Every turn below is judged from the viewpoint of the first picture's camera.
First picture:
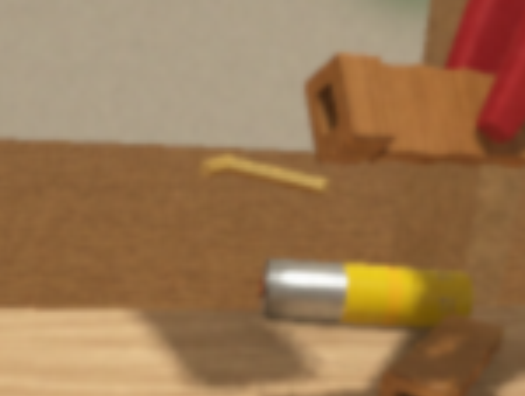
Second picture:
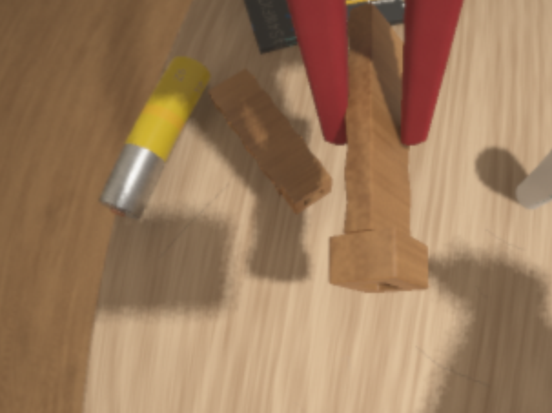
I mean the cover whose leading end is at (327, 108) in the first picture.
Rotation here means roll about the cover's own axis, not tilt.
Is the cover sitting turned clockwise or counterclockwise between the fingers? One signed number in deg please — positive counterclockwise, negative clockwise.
+27
